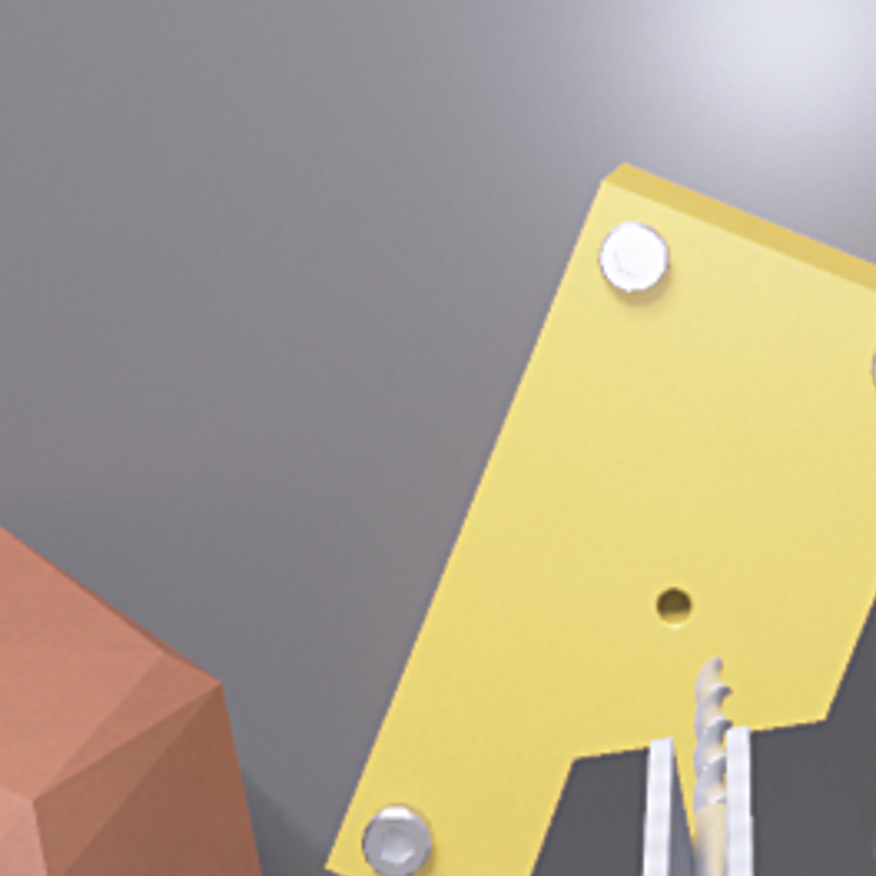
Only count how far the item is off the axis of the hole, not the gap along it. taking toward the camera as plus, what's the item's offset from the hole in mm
+1.6 mm
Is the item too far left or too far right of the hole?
right
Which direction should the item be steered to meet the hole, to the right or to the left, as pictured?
It should be steered to the left.
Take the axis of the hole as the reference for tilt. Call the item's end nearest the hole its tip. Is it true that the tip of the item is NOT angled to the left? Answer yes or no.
no
